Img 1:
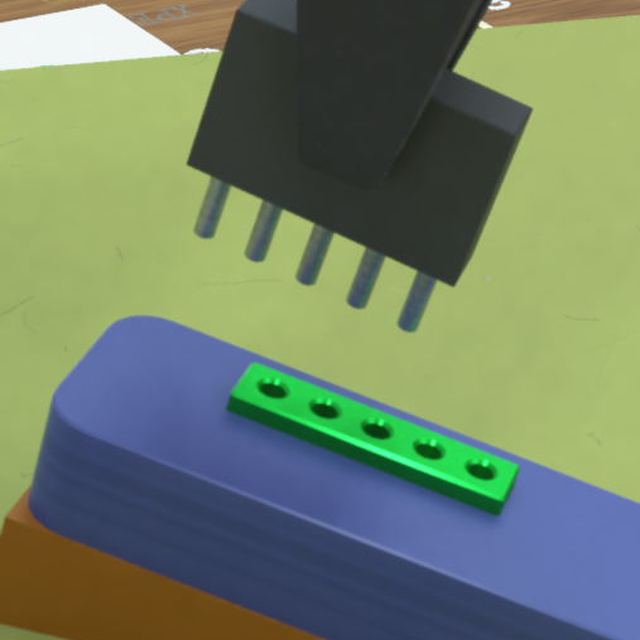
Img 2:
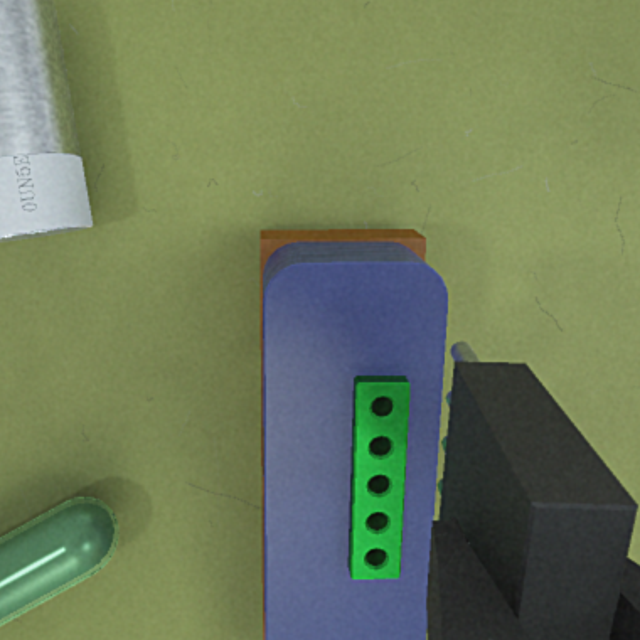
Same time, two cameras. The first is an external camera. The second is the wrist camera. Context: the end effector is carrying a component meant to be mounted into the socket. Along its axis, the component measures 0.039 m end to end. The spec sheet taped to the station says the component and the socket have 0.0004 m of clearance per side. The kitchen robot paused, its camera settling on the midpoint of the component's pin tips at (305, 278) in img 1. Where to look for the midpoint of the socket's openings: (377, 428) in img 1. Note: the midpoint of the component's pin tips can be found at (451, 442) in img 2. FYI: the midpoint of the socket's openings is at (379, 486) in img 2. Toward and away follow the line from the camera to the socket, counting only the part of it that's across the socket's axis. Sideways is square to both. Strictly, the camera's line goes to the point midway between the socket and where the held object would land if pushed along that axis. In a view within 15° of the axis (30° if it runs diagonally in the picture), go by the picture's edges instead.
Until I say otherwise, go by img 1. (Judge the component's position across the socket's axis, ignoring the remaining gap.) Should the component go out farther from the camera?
No
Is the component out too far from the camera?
Yes
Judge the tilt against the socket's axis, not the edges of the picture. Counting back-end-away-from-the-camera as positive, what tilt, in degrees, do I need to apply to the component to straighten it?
4 degrees
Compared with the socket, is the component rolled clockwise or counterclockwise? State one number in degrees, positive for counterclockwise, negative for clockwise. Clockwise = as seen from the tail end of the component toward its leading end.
0
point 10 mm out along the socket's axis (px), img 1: (395, 372)
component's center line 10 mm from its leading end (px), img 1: (325, 224)
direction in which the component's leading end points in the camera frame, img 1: [-0.36, 0.77, 0.53]
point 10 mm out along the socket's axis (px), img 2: (391, 521)
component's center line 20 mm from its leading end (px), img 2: (491, 537)
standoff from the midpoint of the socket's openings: 14 mm
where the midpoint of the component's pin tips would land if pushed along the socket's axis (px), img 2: (426, 400)
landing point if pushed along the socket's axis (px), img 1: (282, 359)
